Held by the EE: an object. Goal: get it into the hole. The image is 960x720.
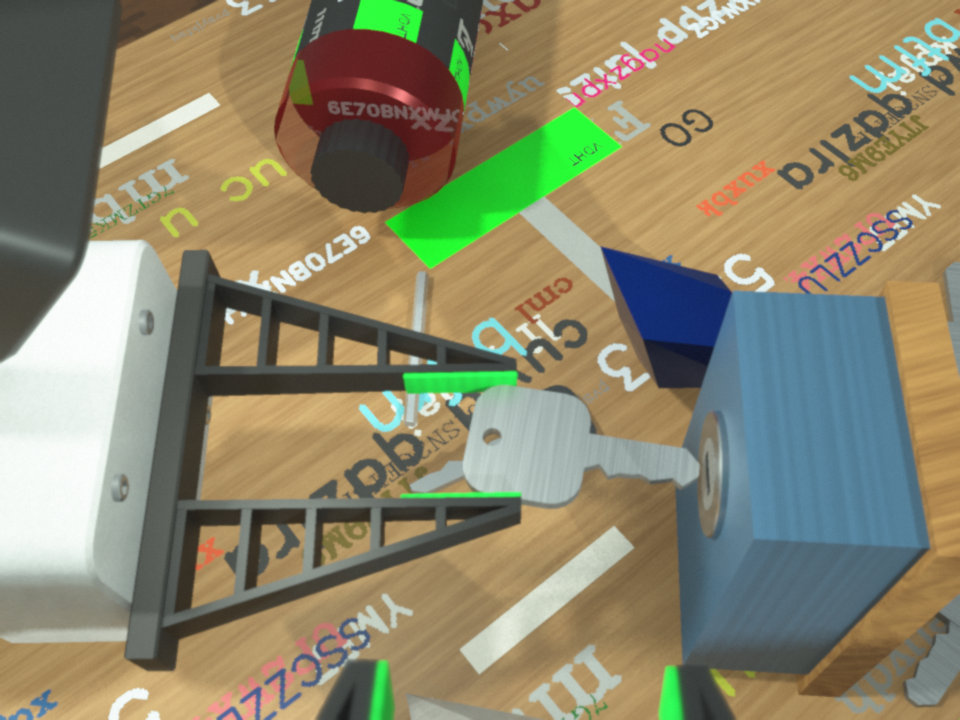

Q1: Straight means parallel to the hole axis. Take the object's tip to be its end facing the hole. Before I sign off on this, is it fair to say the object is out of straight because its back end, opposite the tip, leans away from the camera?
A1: Yes
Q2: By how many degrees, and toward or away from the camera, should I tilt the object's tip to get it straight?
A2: 3 degrees, away from the camera.
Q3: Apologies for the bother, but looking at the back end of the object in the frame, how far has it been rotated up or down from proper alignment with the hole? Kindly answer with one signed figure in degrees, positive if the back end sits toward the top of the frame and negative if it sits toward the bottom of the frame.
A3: +6°
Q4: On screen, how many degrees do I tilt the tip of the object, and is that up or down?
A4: 6°, up
